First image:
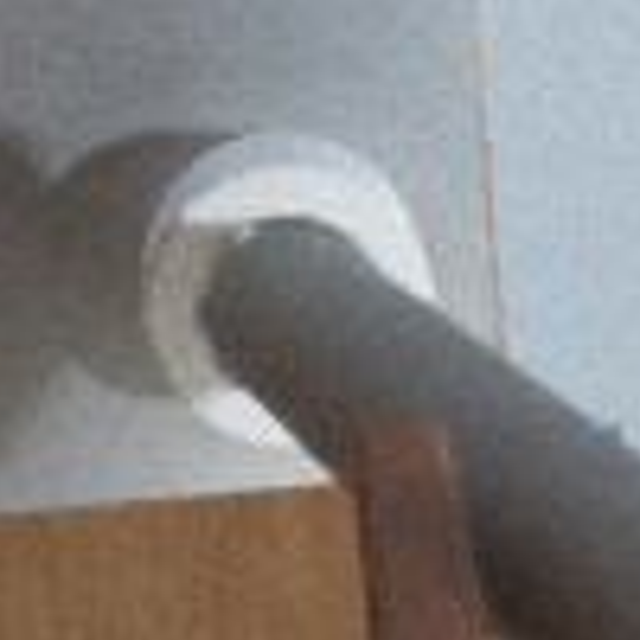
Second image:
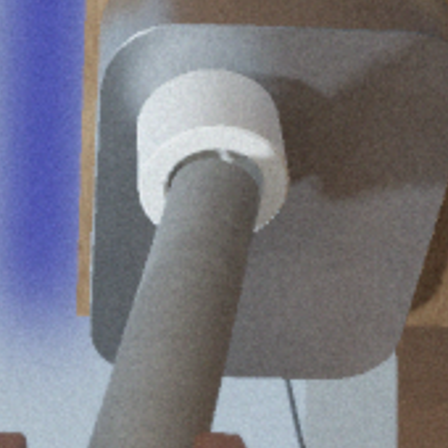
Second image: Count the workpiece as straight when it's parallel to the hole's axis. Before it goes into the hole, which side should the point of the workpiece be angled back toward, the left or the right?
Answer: It should be angled back toward the left.
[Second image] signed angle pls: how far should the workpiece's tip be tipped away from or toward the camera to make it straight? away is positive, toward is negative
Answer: -4.3°
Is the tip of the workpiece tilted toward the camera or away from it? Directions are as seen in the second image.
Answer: away
